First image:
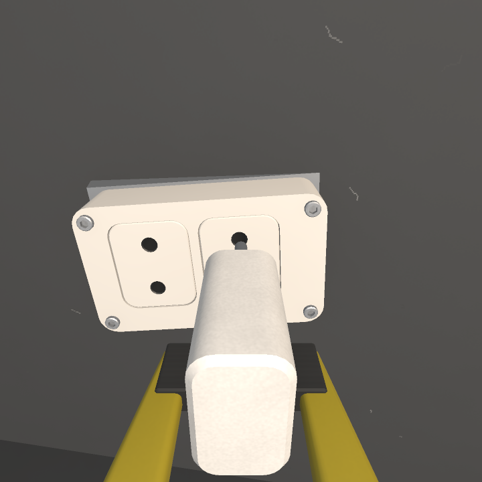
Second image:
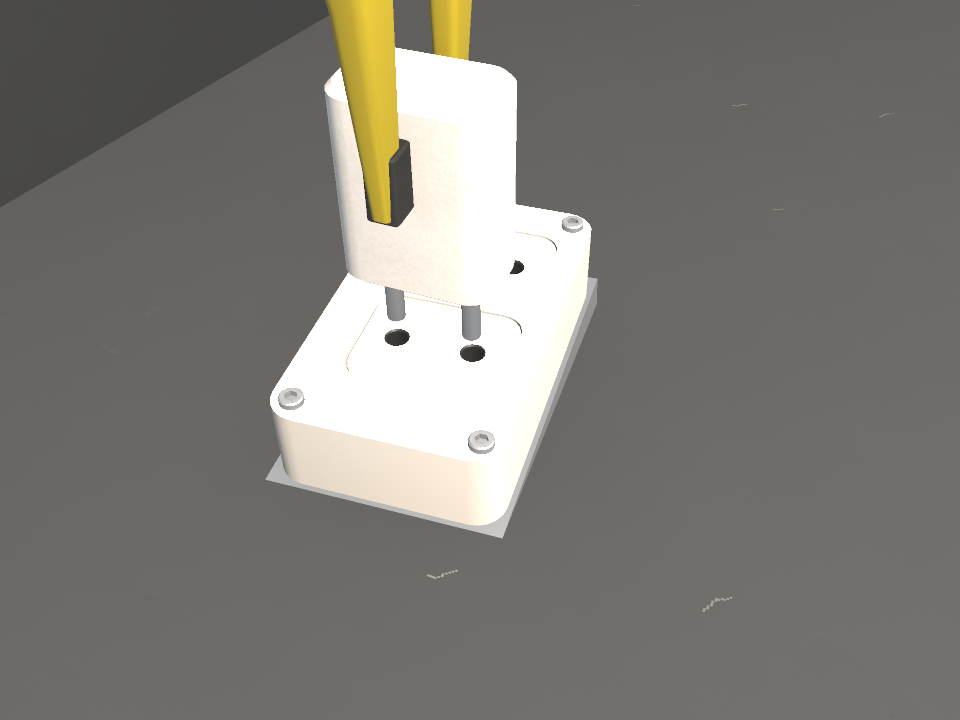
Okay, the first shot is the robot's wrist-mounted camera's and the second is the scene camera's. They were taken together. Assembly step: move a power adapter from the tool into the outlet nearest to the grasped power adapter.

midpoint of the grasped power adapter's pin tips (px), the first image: (241, 269)
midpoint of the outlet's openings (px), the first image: (241, 261)
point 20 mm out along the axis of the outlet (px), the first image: (241, 290)
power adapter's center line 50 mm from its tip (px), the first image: (241, 373)
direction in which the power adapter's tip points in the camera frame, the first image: [0.00, -0.43, 0.90]
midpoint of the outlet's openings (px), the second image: (434, 345)
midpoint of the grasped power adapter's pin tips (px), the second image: (433, 326)
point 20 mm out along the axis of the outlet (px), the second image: (431, 279)
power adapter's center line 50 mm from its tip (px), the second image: (423, 141)
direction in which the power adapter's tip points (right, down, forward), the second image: [0.01, 0.73, 0.68]
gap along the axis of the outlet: 5.9 mm
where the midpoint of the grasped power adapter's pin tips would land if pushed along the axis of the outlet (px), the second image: (434, 345)
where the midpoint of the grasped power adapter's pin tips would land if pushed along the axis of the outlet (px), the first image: (241, 261)
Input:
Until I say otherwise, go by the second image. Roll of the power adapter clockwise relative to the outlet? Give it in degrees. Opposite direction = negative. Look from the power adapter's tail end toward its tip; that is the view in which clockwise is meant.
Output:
4
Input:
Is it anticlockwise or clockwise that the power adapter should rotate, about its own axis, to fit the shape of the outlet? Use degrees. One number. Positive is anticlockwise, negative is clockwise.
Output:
4
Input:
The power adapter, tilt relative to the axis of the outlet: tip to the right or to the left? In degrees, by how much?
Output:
0°
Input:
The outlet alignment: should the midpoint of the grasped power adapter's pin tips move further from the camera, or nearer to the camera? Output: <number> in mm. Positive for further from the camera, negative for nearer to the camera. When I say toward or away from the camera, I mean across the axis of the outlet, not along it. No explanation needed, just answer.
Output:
0.0
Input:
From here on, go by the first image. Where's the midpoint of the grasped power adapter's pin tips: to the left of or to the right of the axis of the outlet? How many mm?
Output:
0.0 mm
